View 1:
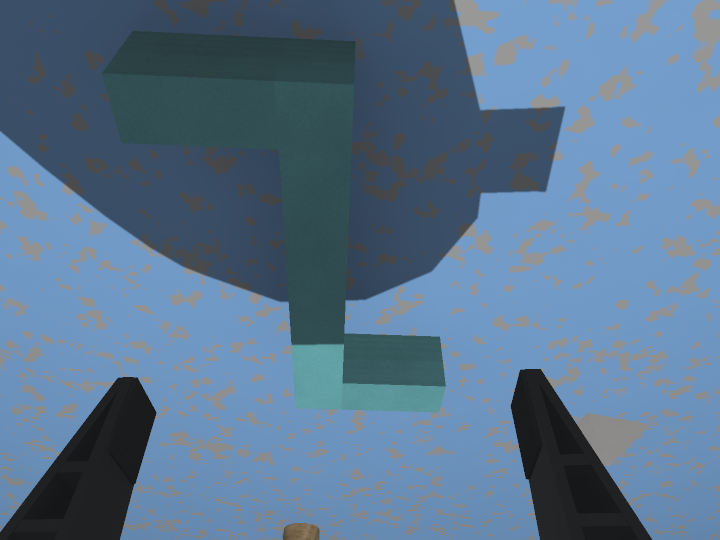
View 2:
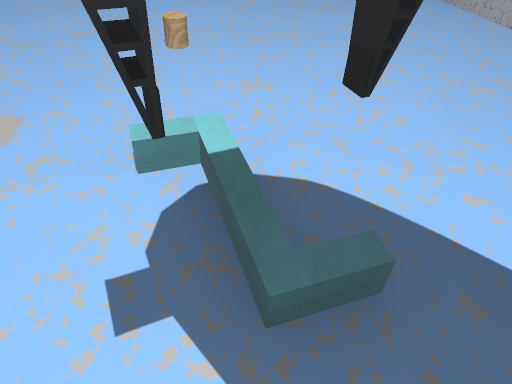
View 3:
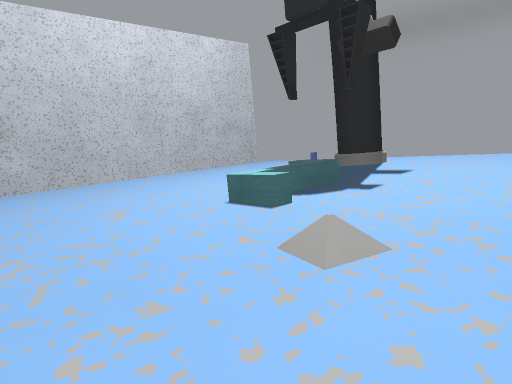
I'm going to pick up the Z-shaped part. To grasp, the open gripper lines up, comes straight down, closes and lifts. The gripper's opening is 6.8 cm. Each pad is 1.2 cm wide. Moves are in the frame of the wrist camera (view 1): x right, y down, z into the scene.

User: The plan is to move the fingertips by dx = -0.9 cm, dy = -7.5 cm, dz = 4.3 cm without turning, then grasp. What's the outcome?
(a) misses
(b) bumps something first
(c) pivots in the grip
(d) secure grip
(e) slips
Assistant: b

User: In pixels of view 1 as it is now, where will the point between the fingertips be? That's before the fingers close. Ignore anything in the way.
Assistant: [303, 66]

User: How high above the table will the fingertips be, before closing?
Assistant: 1.4 cm
